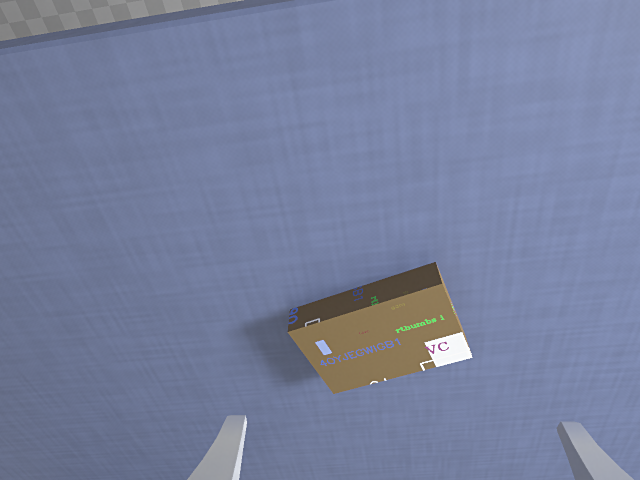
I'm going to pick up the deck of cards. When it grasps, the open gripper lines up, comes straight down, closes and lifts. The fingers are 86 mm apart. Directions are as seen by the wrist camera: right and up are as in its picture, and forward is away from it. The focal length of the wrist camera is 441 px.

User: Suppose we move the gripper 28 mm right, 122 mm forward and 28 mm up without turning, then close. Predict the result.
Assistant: It slips out as the fingers close.
